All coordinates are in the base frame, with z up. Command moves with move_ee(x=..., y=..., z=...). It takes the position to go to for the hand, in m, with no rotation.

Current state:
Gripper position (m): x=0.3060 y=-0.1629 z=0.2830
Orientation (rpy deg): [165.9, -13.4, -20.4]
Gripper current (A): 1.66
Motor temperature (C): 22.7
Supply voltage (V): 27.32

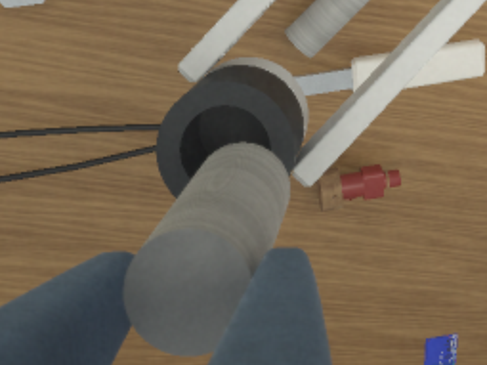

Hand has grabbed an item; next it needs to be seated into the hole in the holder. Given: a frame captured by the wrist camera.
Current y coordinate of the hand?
-0.1629
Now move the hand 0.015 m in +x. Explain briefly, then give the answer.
Now at x=0.3060 y=-0.1629 z=0.2830
Move by x=0.0150 y=0.0000 z=0.0000
x: 0.3060 + 0.0150 = 0.3210
y: -0.1629 + 0.0000 = -0.1629
z: 0.2830 + 0.0000 = 0.2830
Answer: move_ee(x=0.3210, y=-0.1629, z=0.2830)
